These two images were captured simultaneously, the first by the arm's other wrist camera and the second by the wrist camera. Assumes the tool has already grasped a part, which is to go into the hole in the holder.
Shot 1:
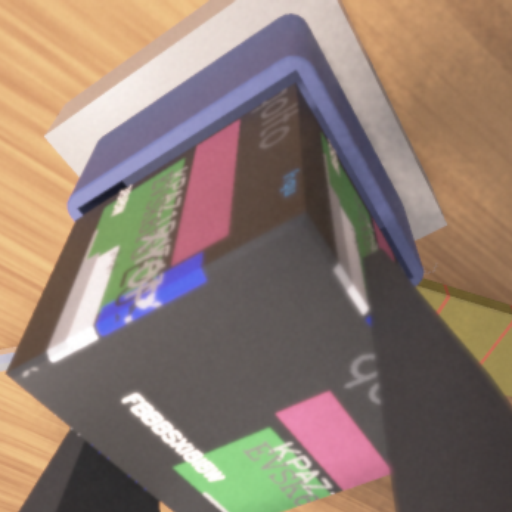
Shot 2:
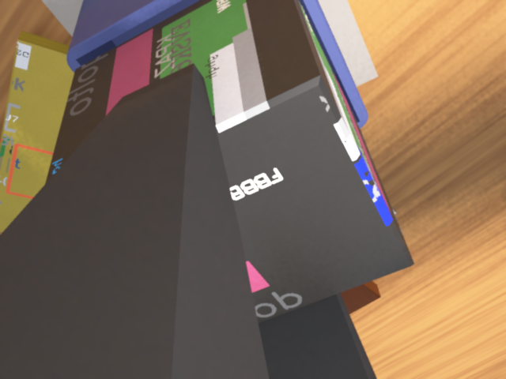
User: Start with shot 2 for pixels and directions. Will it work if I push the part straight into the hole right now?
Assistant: Yes. It's lined up and straight, so guide it straight in.

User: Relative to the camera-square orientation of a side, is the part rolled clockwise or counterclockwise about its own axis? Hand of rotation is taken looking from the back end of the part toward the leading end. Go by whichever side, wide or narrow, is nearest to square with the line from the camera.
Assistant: counterclockwise
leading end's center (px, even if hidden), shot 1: [251, 253]
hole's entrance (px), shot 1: [252, 244]
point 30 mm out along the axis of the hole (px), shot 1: [247, 333]
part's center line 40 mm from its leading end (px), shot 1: [245, 385]
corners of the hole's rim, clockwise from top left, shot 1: [76, 208], [296, 69], [414, 277], [220, 367]
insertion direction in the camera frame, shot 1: [0.01, -0.66, 0.75]
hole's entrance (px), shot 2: [228, 93]
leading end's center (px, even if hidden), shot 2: [228, 99]
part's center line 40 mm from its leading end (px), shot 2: [242, 215]
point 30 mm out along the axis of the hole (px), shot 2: [238, 171]
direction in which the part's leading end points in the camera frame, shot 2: [-0.10, -0.68, 0.72]
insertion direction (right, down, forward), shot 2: [-0.10, -0.68, 0.72]
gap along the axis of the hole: 3.2 mm
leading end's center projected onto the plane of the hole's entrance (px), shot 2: [227, 92]
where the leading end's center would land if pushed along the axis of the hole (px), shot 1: [251, 245]
